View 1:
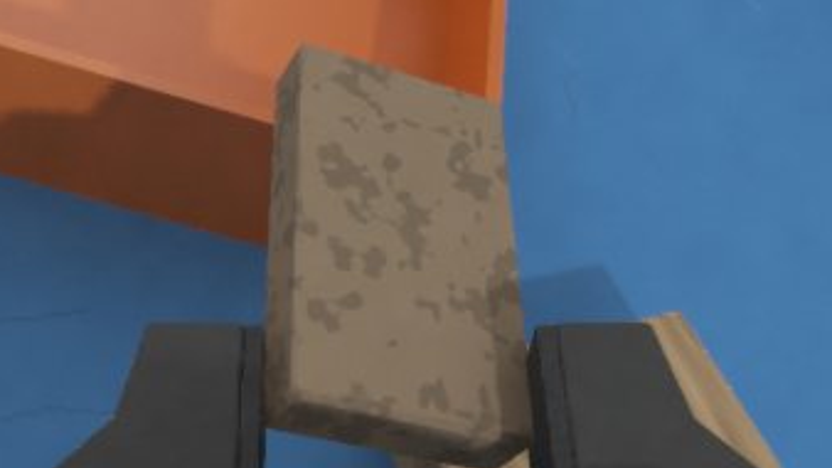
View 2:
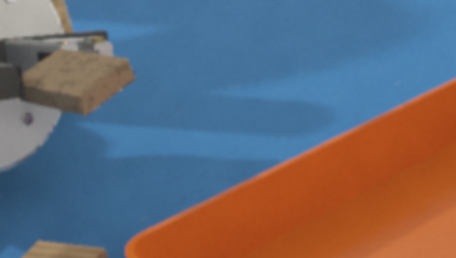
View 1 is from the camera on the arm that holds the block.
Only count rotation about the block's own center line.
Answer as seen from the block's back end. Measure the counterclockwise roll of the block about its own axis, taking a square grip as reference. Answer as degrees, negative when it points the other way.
-23.7
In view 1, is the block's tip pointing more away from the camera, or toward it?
Away
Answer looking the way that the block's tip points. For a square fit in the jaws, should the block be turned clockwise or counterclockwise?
Counterclockwise
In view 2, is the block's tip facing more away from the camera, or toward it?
Toward
